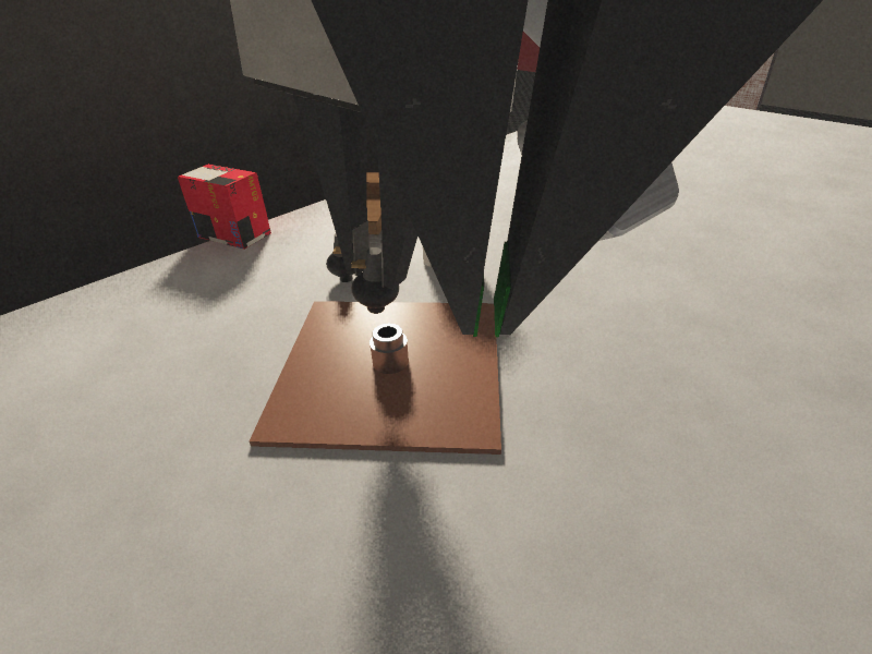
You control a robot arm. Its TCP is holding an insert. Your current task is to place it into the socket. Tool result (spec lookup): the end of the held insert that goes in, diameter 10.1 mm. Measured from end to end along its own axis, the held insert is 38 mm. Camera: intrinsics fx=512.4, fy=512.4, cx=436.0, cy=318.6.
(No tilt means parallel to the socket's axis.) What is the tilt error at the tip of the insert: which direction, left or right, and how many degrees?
Left, 4.1°
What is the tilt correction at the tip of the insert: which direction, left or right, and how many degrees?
Right, 4.1°
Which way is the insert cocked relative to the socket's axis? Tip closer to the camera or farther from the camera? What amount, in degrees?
farther, 3.7 degrees
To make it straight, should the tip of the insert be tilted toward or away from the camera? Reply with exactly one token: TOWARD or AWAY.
TOWARD
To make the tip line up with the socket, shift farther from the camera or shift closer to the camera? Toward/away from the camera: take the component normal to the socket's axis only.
closer
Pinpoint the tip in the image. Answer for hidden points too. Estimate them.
x=376, y=308
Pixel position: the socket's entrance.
x=387, y=332
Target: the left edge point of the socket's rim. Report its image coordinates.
x=377, y=333
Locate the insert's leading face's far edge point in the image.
x=375, y=303
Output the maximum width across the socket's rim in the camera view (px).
20 px
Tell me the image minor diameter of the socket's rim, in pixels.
12 px
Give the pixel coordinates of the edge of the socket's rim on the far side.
x=386, y=326
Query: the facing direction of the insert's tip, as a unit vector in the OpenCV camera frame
[-0.05, 0.78, 0.63]
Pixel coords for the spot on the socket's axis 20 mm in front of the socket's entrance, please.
x=384, y=303
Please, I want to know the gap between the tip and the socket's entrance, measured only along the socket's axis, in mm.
13 mm
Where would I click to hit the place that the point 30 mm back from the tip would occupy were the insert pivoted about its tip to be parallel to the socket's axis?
x=370, y=262
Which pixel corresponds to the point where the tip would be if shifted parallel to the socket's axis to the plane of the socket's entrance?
x=378, y=326
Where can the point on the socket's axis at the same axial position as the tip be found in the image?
x=385, y=313
